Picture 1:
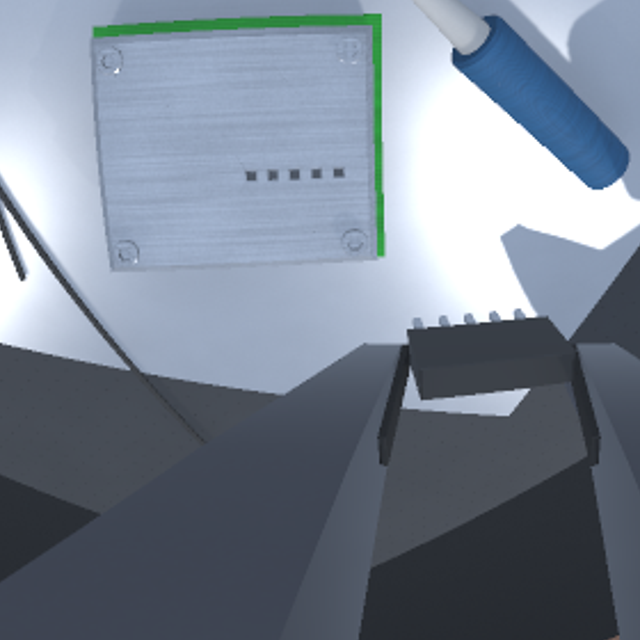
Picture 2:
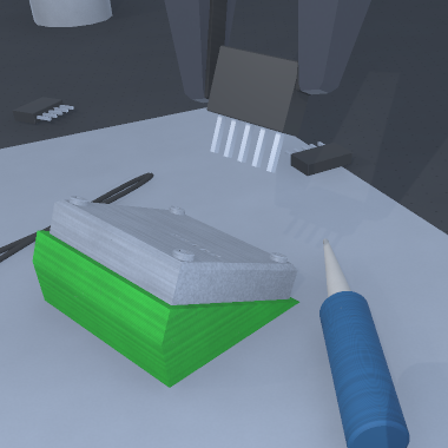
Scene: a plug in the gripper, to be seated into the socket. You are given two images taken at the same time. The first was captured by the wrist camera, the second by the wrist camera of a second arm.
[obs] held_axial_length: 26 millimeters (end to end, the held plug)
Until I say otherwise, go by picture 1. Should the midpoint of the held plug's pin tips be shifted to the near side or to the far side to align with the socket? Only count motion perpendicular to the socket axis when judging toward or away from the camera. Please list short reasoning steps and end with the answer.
Picture 1: leading end at [467, 317], socket at [294, 174]
Picture 2: leading end at [241, 161], socket at [194, 245]
Let g be the gap along the axis, d the offset away from picture 1's camera, and s the offset to the right in picture 1
s ≈ 26.2 mm
In picture 1 it looks 23.3 mm out along the axis: 0.2 g + 0.89 d - 0.41 s = 23.3
In picture 2 it looks 23.4 mm out along the axis: 0.98 g - 0.18 d - 0.11 s = 23.4
Solving: g = 32.5 mm, d = 30.9 mm
So: Near side
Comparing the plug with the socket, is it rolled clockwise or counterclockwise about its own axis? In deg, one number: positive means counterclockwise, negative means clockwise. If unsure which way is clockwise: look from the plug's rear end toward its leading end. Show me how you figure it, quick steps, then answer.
Across its leading end, its midline runs from [412, 321] to [520, 312]
Matched to the socket, that would run from [412, 321] to [520, 312]
So it's rolled about 0°
So: 0
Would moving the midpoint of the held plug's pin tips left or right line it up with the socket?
Left
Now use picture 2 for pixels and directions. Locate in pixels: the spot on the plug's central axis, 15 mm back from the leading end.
[256, 101]
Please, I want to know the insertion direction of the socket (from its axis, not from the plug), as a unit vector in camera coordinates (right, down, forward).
[-0.27, 0.91, 0.31]
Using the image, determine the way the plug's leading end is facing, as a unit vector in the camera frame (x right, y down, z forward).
[-0.26, 0.92, 0.30]
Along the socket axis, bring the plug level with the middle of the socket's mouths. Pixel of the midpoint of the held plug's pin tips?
[211, 282]
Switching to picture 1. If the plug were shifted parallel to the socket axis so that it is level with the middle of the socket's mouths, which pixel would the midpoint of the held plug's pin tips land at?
[437, 264]
